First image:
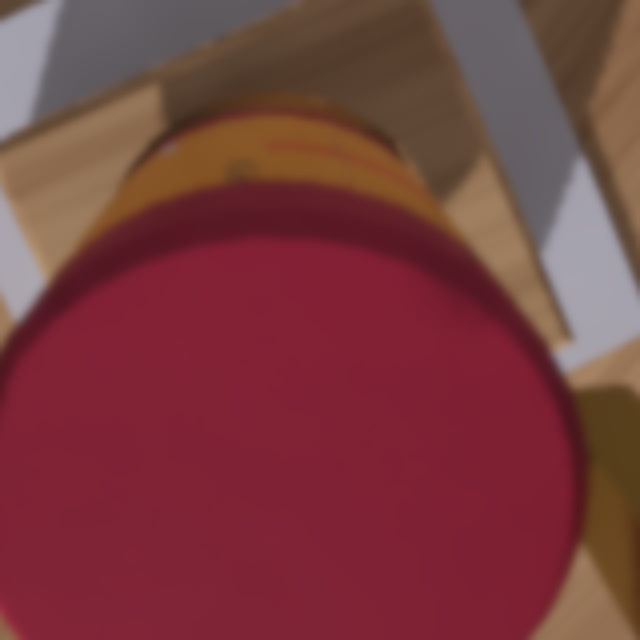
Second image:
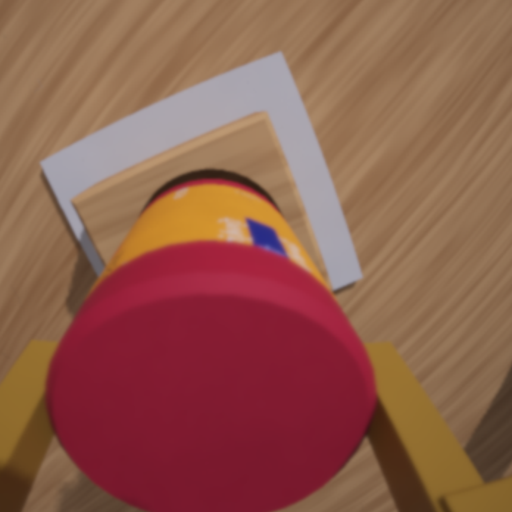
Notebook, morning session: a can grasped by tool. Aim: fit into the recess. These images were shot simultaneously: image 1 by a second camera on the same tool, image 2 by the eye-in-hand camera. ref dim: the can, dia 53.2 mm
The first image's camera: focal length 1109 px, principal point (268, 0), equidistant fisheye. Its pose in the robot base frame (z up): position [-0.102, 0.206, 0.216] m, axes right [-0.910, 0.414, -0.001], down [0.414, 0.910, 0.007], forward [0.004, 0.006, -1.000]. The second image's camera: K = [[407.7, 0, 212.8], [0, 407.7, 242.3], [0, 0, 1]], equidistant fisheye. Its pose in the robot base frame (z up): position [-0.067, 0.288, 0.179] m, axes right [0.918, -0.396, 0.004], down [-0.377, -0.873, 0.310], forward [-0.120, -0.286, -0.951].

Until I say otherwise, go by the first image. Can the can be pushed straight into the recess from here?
Yes. It's lined up and straight, so guide it straight in.
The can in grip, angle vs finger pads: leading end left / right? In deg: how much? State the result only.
0 deg
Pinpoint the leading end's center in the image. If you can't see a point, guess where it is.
(272, 286)
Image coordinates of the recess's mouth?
(272, 261)
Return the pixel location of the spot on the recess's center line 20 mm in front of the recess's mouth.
(272, 295)
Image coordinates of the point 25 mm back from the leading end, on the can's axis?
(273, 338)
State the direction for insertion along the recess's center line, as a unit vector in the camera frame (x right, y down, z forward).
[0.00, -0.01, 1.00]
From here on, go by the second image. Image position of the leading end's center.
(210, 261)
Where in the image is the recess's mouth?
(211, 245)
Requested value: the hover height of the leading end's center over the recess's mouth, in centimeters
1.55
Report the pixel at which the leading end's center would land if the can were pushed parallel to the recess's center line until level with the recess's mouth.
(211, 245)
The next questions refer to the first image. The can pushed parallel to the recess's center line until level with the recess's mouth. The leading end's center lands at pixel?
(272, 261)
